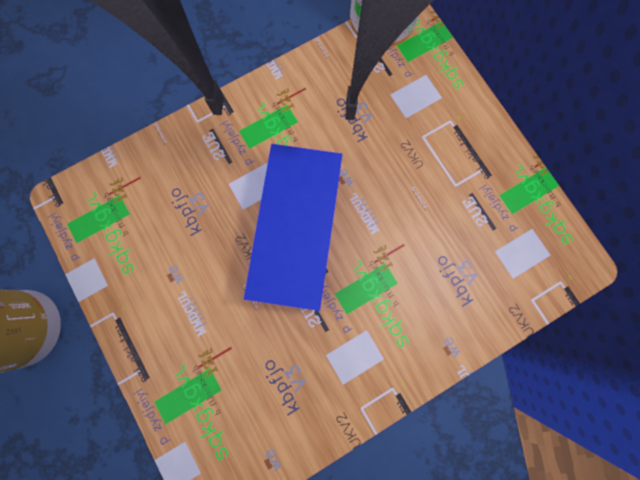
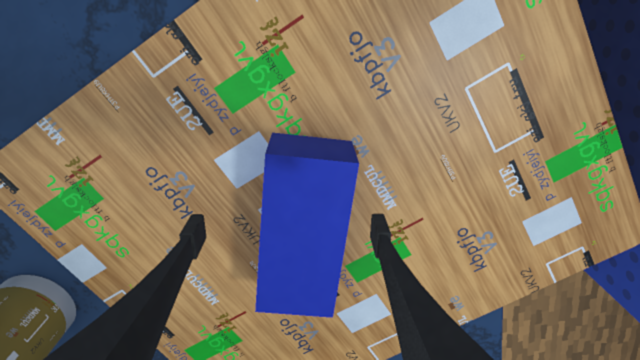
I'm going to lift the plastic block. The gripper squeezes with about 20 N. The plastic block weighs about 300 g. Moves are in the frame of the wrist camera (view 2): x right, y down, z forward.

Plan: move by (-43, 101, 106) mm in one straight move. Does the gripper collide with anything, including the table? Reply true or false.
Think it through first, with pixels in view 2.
Path of the gripper's tip: (288, 225) to (242, 345)
Height above the table: 117 mm to 59 mm
Nothing is in the way.
Answer: false

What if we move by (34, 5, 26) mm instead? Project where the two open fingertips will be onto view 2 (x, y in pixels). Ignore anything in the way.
(286, 228) and (428, 228)

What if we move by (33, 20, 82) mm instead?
(293, 240) and (403, 240)

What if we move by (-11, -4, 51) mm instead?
(212, 208) and (339, 208)

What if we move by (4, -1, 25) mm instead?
(228, 218) and (371, 218)
